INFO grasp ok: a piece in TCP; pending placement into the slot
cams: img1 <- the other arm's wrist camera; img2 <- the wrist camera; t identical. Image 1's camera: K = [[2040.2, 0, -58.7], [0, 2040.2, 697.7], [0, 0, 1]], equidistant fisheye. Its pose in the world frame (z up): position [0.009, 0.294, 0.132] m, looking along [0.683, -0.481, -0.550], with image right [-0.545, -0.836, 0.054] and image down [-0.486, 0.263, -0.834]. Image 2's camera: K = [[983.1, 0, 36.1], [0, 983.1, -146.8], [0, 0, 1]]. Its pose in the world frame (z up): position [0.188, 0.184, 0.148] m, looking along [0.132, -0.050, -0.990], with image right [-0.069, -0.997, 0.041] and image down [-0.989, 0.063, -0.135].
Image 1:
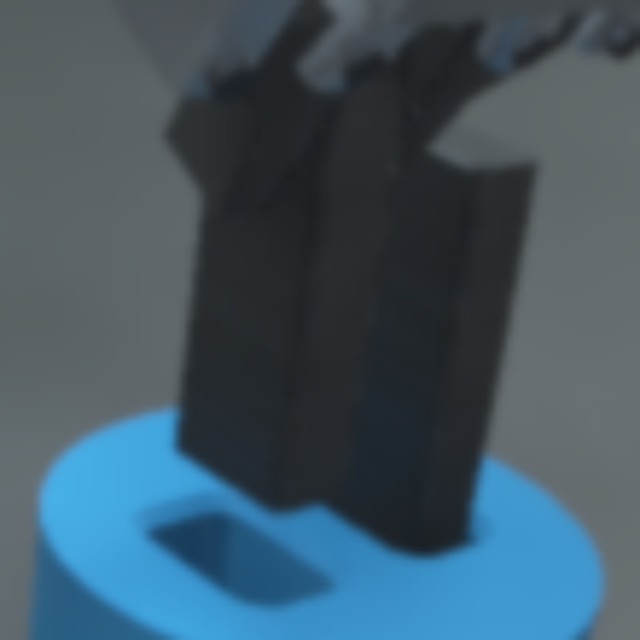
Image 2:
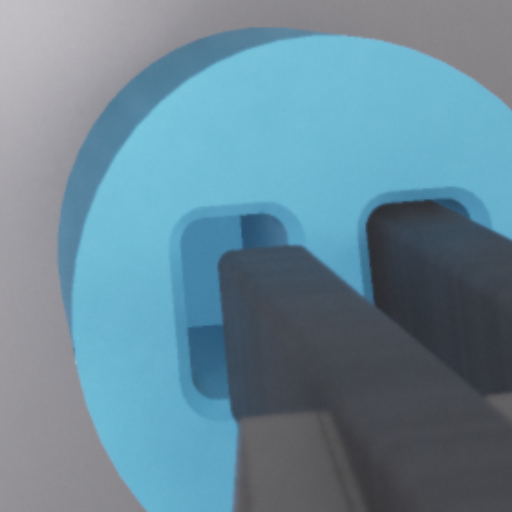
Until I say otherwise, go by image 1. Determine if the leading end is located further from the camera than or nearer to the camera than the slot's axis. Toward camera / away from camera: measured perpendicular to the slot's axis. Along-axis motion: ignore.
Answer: Further

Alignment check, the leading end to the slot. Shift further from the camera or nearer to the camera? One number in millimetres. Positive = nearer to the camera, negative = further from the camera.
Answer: +1

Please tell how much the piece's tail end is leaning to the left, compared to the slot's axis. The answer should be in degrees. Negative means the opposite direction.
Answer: 0.0

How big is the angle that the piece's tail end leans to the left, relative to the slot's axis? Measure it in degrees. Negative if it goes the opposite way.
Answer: 0.0

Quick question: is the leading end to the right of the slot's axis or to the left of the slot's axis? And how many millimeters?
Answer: 0 mm

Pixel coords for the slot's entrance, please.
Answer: (241, 546)

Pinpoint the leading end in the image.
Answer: (256, 473)

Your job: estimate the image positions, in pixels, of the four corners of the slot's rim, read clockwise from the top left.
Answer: (136, 518), (226, 494), (349, 575), (257, 604)

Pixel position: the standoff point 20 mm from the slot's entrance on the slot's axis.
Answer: (265, 378)

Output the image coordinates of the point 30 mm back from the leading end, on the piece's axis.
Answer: (292, 208)

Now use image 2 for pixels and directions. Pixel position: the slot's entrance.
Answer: (243, 309)

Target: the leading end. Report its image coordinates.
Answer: (271, 332)

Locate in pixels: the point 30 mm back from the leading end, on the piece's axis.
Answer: (376, 465)

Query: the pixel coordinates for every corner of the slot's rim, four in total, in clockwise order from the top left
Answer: (180, 223), (289, 214), (307, 398), (196, 408)

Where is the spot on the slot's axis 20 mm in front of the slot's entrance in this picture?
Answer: (294, 376)

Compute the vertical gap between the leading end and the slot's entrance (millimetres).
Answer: 9 mm

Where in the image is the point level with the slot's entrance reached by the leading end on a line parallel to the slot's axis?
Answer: (250, 307)

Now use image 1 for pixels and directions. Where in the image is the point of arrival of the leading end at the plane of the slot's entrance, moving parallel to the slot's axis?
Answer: (246, 543)
